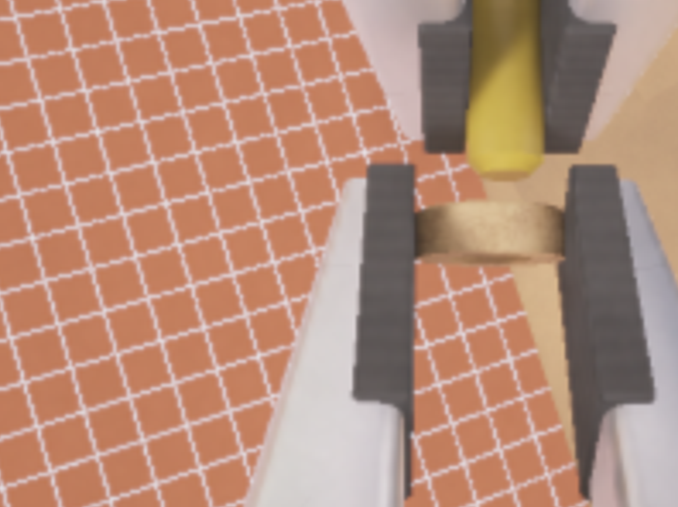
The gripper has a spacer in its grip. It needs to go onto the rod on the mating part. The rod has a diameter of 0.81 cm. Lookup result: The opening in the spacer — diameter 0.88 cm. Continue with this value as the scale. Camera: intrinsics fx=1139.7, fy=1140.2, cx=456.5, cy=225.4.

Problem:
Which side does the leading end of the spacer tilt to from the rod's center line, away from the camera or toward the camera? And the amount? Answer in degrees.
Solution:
toward, 4.8°

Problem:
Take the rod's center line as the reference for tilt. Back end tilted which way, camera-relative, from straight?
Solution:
Away from the camera.

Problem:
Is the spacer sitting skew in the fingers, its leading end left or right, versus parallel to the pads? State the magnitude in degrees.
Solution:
left, 0.5°

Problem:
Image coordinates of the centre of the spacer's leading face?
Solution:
(489, 211)

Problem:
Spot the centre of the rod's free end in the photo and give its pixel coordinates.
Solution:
(505, 175)

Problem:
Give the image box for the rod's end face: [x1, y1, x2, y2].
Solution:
[480, 168, 530, 181]

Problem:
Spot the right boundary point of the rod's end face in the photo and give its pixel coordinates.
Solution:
(530, 175)

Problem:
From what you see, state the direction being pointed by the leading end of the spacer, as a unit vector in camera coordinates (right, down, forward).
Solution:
[0.00, -0.99, 0.13]

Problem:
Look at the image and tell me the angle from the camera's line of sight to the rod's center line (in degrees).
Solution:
74.9°

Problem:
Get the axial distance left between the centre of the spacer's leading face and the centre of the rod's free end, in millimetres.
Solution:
4.2 mm

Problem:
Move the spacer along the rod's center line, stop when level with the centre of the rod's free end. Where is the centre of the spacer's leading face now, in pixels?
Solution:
(489, 172)
